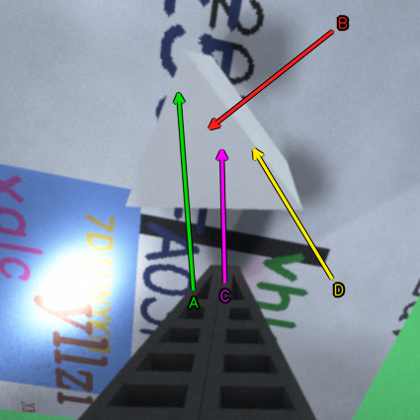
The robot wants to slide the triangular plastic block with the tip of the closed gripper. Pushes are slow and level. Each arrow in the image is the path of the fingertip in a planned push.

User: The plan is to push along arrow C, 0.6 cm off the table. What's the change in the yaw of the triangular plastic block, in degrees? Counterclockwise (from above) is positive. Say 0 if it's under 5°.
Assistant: 0
